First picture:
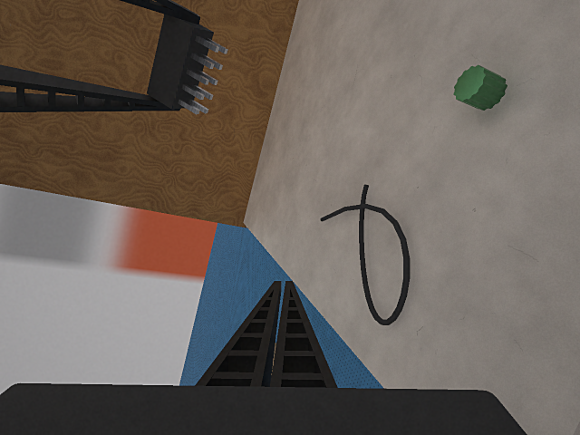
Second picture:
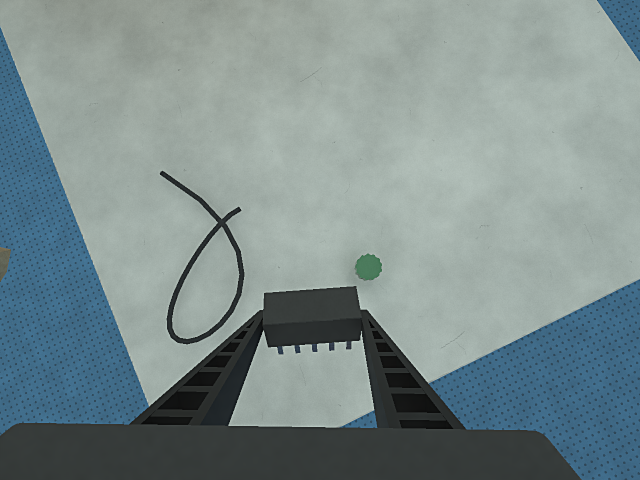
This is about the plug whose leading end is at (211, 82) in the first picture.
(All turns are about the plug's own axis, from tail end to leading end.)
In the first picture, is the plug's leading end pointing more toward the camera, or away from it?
toward
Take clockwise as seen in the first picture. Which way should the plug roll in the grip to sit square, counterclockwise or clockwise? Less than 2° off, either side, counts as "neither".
counterclockwise
